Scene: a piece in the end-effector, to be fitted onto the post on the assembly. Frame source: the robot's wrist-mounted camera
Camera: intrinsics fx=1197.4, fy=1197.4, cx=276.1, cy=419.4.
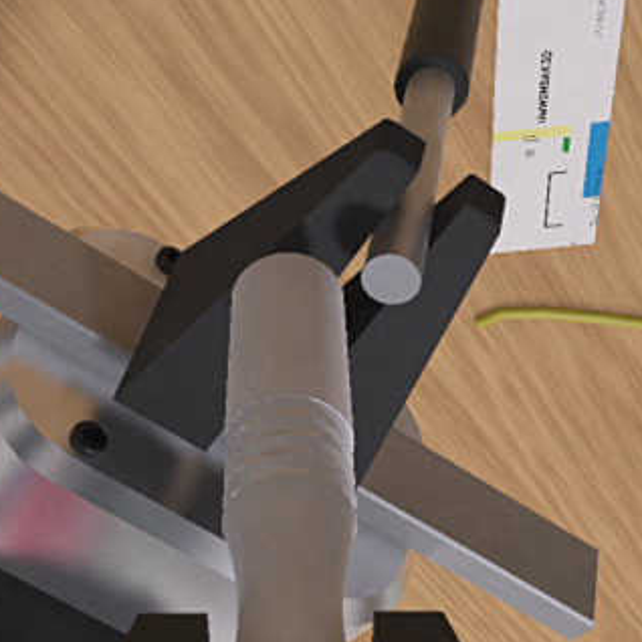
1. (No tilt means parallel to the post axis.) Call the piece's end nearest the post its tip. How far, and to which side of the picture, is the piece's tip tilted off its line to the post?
10° to the left
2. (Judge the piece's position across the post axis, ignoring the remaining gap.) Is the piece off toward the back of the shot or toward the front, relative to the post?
Toward the back
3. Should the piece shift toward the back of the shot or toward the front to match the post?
Toward the front
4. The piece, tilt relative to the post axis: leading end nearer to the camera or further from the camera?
further
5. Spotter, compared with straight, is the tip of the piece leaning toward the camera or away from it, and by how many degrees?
Away from the camera, 4°
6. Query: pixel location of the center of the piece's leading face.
(287, 299)
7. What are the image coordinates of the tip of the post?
(391, 279)
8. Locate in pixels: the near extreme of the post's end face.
(398, 255)
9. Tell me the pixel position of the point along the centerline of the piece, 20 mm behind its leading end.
(288, 414)
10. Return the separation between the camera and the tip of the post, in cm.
13.3 cm
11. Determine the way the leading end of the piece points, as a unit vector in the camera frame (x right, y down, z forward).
[0.00, -0.64, 0.77]
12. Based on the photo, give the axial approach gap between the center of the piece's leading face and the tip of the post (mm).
2.4
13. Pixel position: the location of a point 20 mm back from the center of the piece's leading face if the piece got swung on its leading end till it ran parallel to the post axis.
(250, 416)
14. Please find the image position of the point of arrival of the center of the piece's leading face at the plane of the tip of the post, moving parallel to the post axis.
(291, 286)
